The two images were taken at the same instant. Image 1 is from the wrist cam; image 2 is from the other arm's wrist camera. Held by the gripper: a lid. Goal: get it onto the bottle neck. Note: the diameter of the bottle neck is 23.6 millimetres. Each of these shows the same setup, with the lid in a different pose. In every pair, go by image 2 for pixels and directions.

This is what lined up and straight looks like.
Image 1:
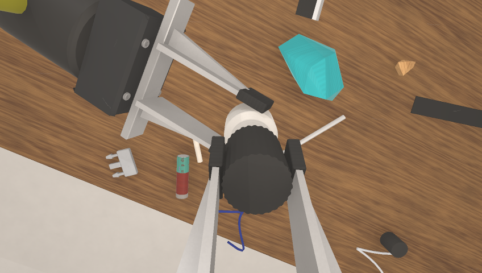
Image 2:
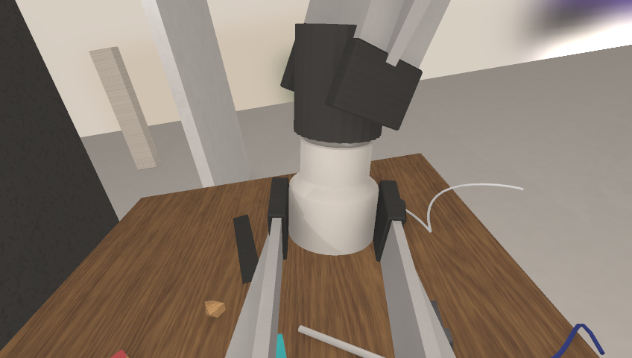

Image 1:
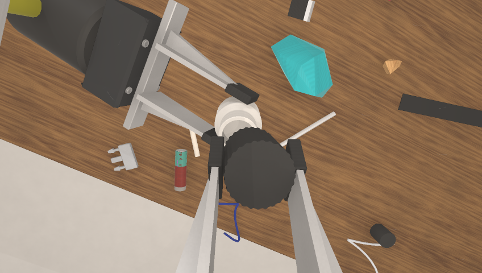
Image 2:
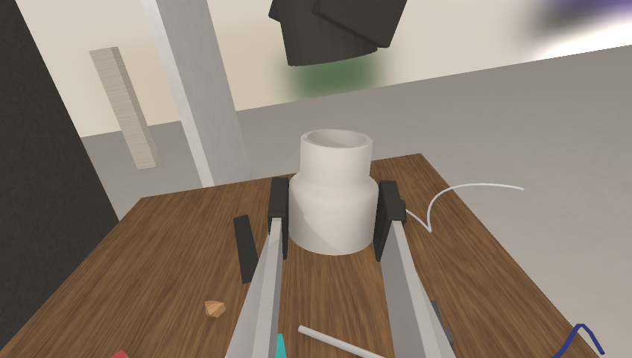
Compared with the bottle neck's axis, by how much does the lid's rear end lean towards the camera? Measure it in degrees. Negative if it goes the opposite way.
3
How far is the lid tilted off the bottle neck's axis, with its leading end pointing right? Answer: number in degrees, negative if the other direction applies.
11
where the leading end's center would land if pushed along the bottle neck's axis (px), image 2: (328, 133)
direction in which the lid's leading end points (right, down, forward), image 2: [0.16, 0.90, 0.41]
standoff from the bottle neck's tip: 24.6 mm

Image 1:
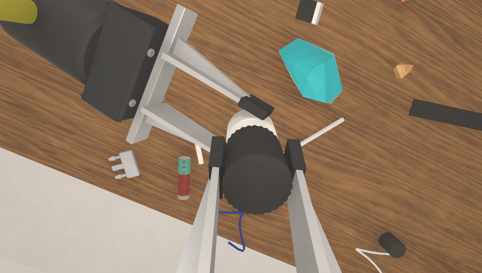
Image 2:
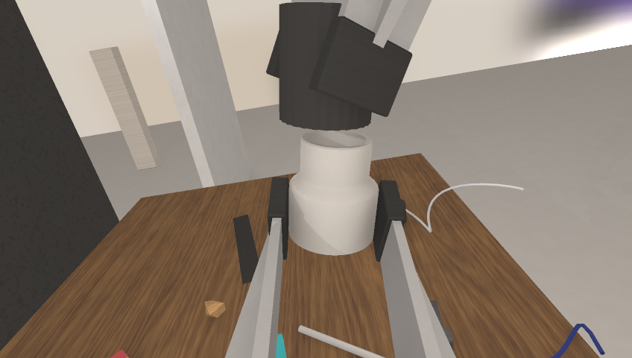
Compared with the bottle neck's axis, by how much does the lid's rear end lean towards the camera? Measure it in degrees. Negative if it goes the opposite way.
0
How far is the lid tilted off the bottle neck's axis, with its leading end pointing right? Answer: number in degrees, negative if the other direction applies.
0
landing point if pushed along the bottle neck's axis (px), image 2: (323, 140)
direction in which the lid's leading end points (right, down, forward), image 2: [-0.04, 0.92, 0.38]
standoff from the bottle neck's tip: 6.8 mm

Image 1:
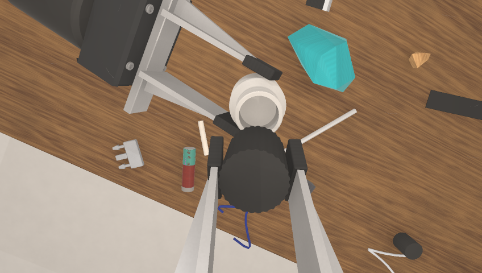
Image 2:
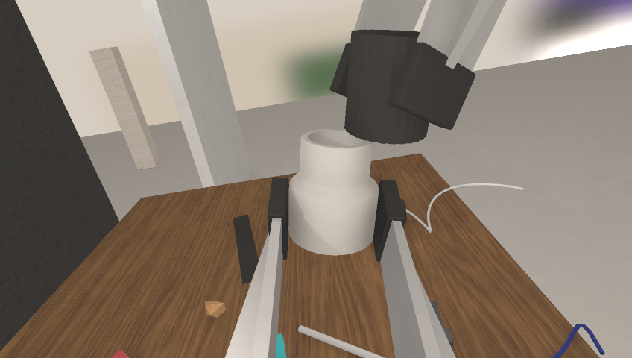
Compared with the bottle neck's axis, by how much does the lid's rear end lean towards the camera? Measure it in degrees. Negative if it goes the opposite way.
4
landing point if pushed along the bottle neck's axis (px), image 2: (384, 133)
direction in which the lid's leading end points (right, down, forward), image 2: [-0.03, 0.89, 0.45]
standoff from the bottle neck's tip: 1.2 mm

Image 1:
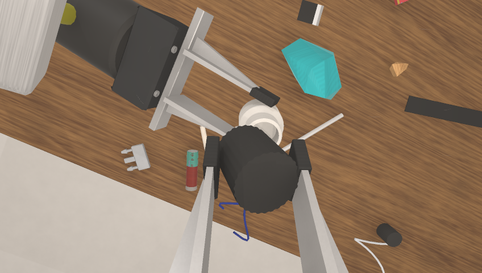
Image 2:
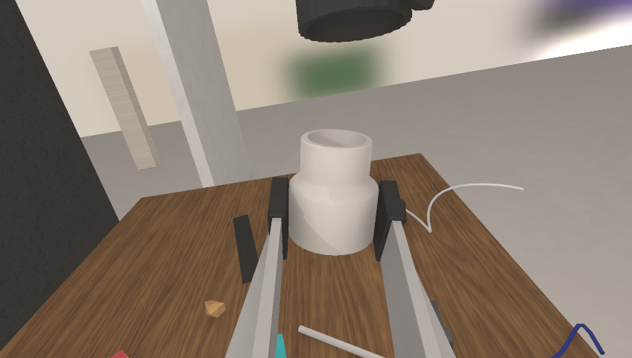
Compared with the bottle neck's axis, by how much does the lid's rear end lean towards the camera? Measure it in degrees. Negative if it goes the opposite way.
-14
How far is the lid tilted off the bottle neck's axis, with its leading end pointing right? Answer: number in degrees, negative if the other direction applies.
9
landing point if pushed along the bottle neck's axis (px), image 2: (345, 151)
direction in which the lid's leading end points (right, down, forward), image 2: [0.10, 0.99, 0.13]
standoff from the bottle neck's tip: 33.0 mm

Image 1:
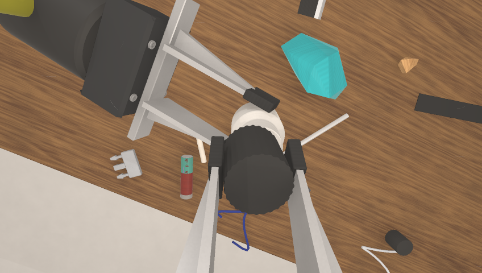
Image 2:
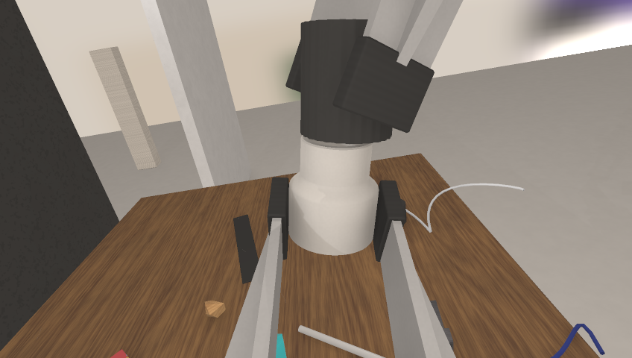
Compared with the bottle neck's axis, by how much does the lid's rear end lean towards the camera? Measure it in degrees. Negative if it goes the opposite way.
-3
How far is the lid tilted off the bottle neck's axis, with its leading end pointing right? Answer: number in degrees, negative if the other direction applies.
1
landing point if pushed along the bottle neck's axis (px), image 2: (345, 141)
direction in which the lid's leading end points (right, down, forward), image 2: [-0.02, 0.94, 0.33]
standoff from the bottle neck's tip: 2.7 mm
